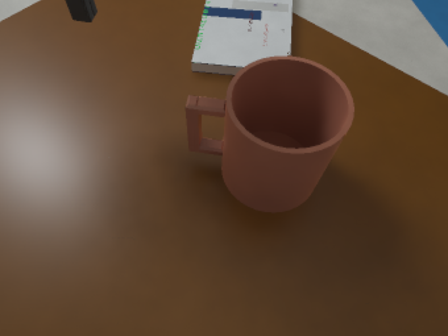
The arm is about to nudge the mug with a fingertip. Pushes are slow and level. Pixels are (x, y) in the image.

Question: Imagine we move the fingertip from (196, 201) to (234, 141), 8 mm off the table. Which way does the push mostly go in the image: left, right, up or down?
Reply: up

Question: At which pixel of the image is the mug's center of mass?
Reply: (268, 143)

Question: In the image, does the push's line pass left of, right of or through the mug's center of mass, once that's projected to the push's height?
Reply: Left of it

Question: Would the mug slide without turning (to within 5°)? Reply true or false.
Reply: false
